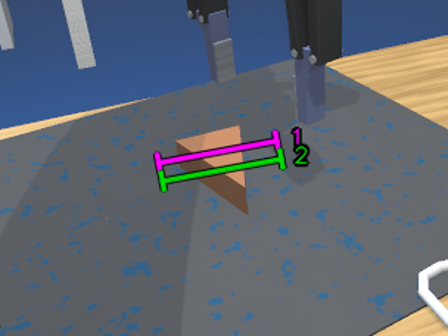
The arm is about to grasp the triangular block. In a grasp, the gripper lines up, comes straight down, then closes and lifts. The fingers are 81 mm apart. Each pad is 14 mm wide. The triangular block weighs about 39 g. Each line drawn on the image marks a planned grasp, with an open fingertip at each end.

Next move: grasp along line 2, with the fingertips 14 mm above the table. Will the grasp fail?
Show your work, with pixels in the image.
Open fingertips: [162, 181] and [281, 159]
Way in: clear.
The fingers overlap it by 8 mm from their tips.
Width at the pads: 26 mm
Once gripped, the pads press on it about 15° from head-on.
Weight: about 39 g
Center of mass: [220, 162], 15 mm horizontally from the middle of where it's gripped
The pads can hold that.
Answer: No
